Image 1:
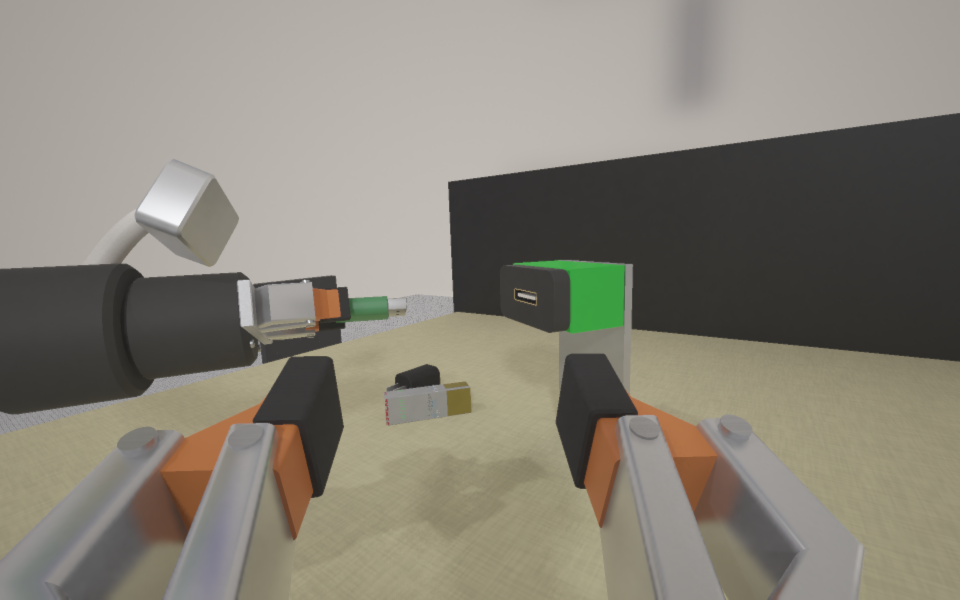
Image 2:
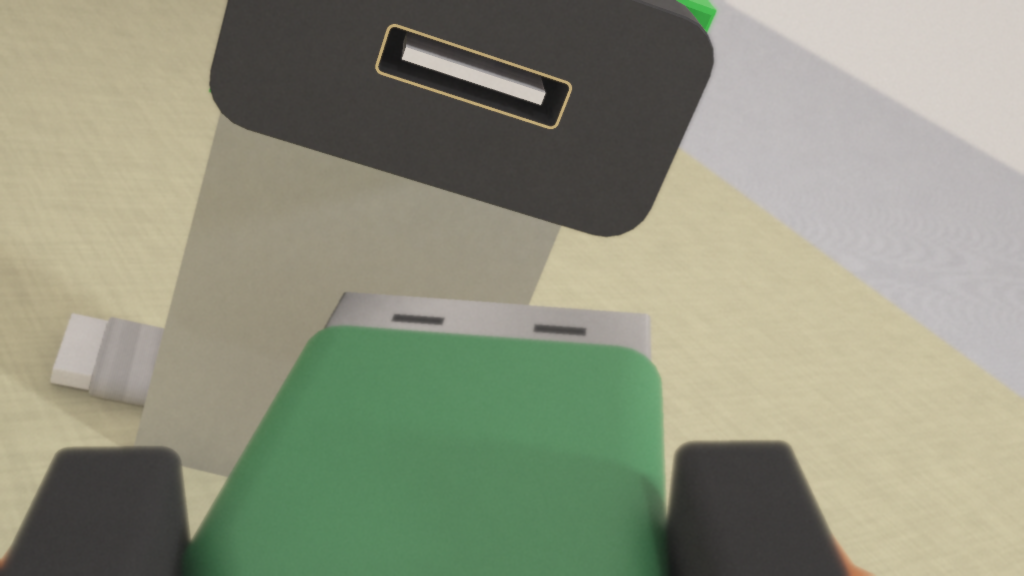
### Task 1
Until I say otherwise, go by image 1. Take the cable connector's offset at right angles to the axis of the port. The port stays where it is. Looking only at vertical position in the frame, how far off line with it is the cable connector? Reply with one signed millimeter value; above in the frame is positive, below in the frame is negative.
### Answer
+1.1 mm
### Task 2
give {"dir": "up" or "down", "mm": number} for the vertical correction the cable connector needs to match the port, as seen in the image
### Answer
{"dir": "down", "mm": 1.1}
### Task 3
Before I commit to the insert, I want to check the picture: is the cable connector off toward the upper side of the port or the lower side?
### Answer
It's off toward the upper side in the picture.
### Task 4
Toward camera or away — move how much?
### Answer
1.2 mm toward the camera.
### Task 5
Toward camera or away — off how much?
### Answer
1.2 mm away from the camera.
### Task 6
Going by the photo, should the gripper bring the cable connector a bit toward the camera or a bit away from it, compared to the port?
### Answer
A bit toward the camera, 1.2 mm.
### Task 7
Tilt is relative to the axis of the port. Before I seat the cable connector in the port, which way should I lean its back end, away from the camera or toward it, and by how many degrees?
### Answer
Toward the camera, by 10 degrees.
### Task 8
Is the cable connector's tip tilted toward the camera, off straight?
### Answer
Yes.
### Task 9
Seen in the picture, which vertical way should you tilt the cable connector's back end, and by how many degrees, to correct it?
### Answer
Down, 2°
